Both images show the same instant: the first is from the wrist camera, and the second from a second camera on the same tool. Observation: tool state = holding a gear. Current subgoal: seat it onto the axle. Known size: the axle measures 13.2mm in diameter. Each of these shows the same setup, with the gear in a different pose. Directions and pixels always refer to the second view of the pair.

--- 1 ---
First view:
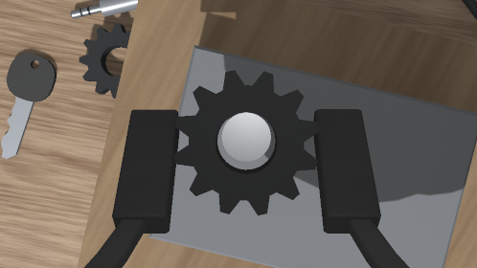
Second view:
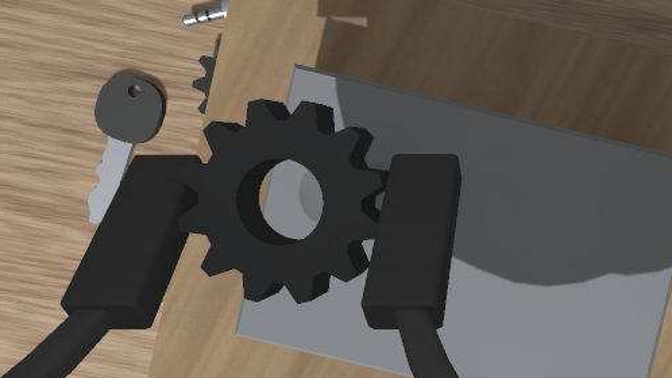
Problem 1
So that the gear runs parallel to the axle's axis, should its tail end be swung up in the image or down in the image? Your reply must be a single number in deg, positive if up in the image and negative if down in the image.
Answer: 0

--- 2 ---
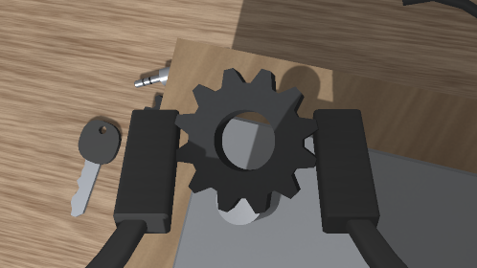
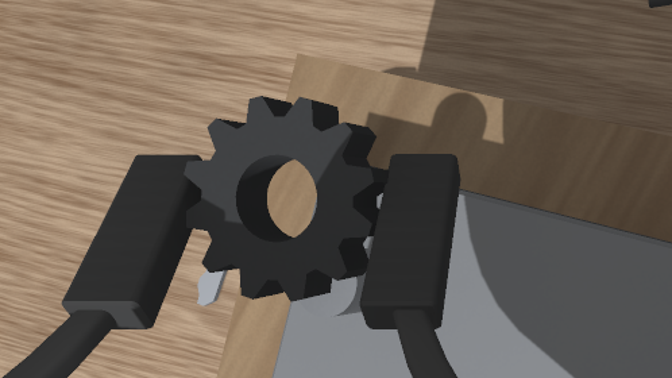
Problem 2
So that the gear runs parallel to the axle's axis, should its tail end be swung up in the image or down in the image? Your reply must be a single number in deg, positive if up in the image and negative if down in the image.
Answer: 3

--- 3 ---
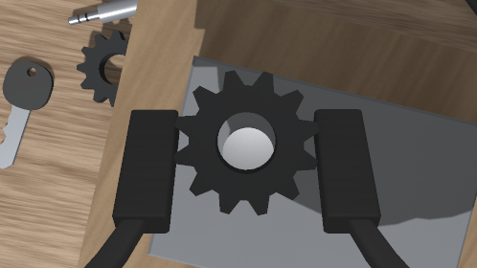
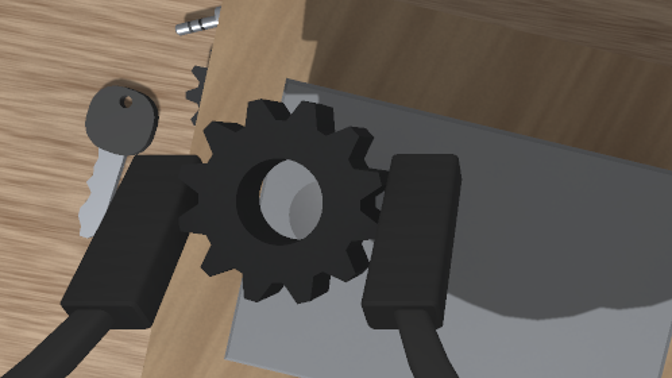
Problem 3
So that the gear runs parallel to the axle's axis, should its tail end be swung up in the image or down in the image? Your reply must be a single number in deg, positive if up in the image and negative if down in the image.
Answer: 0
